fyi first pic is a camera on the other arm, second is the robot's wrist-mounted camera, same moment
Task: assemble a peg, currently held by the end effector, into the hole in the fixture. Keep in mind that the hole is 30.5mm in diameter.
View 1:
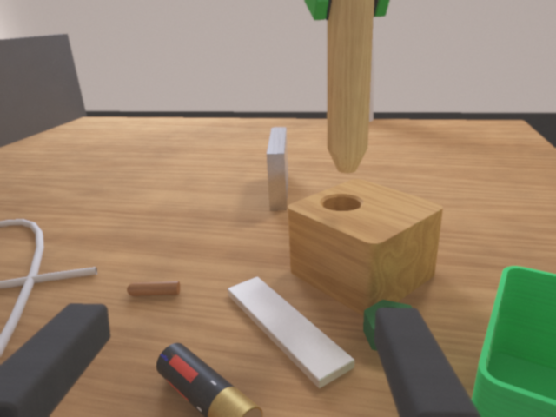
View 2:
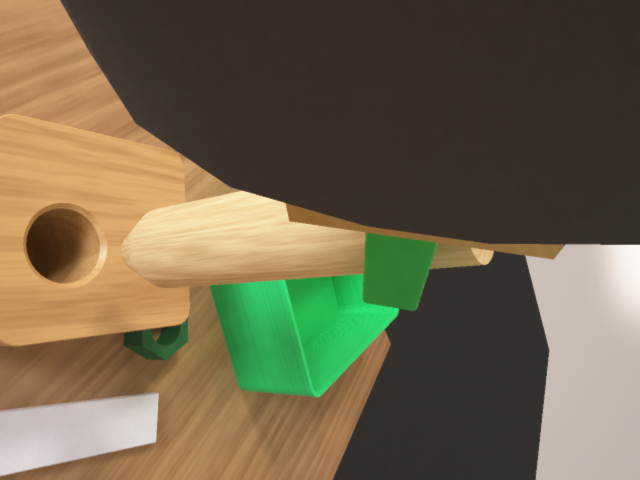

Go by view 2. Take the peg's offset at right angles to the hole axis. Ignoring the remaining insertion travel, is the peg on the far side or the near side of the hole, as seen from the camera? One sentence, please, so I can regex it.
It is on the far side.

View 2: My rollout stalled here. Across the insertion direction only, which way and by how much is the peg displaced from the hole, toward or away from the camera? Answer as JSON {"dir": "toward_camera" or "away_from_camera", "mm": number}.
{"dir": "away_from_camera", "mm": 8.5}
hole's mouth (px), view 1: x=341, y=202
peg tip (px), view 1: x=346, y=170
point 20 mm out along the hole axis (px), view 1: x=341, y=178
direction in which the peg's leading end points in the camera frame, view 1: [0.05, 0.91, 0.42]
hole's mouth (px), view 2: x=68, y=245
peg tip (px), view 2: x=136, y=252
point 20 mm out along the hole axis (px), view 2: x=97, y=240
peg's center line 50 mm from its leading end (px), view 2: x=232, y=238
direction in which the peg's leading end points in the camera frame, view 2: [-0.83, 0.10, 0.55]
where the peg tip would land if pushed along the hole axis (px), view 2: x=90, y=258
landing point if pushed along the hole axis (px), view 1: x=346, y=207
